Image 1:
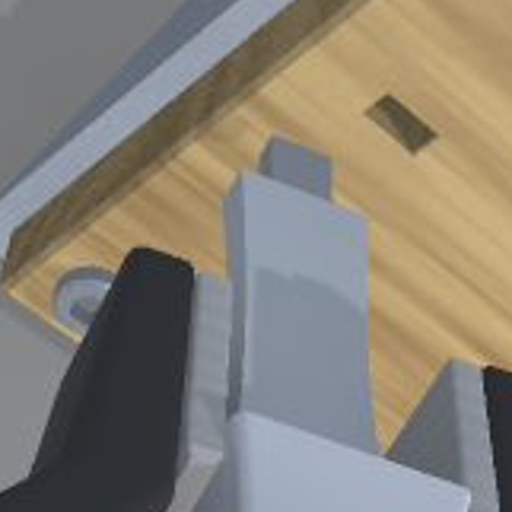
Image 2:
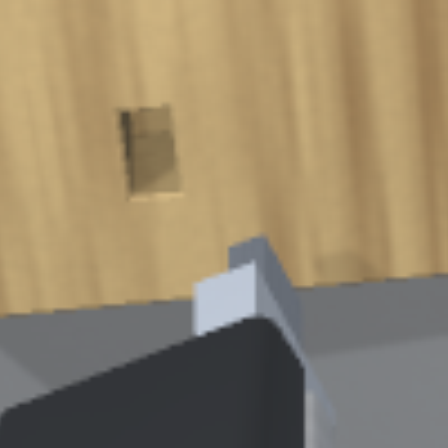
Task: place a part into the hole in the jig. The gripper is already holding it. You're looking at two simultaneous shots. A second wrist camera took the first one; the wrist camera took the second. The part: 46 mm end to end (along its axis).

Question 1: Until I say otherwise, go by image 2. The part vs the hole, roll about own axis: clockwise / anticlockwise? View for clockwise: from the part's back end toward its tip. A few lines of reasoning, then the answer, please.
Across its tip, its midline runs from (247, 279) to (283, 266)
Matched to the hole, that would run from (245, 274) to (284, 271)
So it's rolled about 18° anticlockwise
Answer: anticlockwise
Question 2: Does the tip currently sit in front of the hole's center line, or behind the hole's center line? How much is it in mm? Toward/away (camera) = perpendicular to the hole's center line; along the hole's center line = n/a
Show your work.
Image 2: tip at (265, 272), hole at (150, 154)
Image 1: tip at (295, 155), hole at (399, 125)
Let g be the gap along the axis, d the offset away from image 2's camera, and s the offset to the right in image 2
s ≈ 5.8 mm
In image 2 it looks 6.1 mm out along the axis: 0.56 g + 0.82 d - 0.03 s = 6.1
In image 1 it looks 1.9 mm out along the axis: 0.61 g - 0.63 d + 0.48 s = 1.9
Solving: g = 3.8 mm, d = 5.1 mm
Answer: behind, 5.1 mm
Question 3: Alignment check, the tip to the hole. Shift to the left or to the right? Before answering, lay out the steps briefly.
Tip at (265, 272), hole at (150, 154)
Gap along the axis ≈ 3.8 mm
Pushed straight in, it lands at (262, 229)
Its miss has a component of 109.9 px to the right
Scale that way ≈ 19.0 px/mm
Offset = 109.9 / 19.0 = 5.8 mm
Answer: left
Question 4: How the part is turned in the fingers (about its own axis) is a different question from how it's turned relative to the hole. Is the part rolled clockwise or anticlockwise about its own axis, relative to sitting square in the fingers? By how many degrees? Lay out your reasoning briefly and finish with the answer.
Across its tip, its midline runs from (247, 279) to (283, 266)
Square in the fingers, that would run from (247, 279) to (282, 265)
So it's rolled about 2° clockwise
Answer: clockwise, 2°
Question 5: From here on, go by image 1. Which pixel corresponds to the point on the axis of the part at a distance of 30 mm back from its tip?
(299, 477)
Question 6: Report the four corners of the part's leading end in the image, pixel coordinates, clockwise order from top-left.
(272, 133), (331, 156), (318, 176), (259, 153)
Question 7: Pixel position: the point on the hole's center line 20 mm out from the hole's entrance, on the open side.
(407, 316)
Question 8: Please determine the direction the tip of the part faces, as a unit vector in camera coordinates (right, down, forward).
[-0.01, -0.50, 0.86]
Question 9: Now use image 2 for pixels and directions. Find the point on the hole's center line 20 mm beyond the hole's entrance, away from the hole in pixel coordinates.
(148, 407)
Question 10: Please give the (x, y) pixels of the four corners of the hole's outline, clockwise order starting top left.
(119, 114), (169, 109), (180, 193), (131, 198)
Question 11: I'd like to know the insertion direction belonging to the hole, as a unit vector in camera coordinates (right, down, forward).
[-0.04, -0.49, 0.87]
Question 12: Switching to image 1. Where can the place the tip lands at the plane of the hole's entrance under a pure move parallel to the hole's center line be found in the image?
(297, 123)
